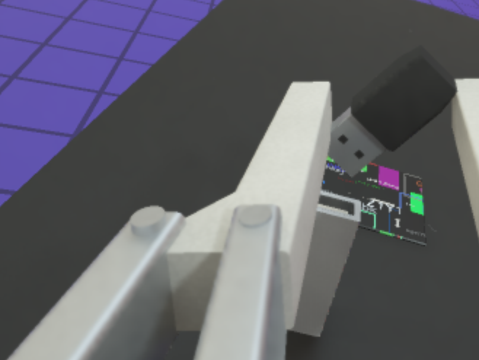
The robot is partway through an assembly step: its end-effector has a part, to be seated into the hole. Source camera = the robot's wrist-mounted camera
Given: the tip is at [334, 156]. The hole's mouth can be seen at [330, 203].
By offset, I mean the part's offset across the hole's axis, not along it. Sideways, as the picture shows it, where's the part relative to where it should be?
Too far left
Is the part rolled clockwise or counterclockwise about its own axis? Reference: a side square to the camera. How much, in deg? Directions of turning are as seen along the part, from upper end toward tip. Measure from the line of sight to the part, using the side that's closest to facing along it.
Counterclockwise, 20.8°
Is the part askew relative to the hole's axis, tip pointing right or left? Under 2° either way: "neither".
Left
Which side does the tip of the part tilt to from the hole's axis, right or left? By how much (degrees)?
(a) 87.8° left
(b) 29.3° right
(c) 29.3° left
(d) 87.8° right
c
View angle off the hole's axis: 54.7°
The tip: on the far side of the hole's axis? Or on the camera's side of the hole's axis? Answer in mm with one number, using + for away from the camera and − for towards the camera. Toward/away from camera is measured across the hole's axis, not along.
-4.9
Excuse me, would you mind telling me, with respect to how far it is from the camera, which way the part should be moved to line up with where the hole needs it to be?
Farther from the camera
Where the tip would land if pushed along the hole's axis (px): [316, 211]
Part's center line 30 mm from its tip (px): [429, 76]
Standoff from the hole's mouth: 15.7 mm
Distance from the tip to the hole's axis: 5.6 mm
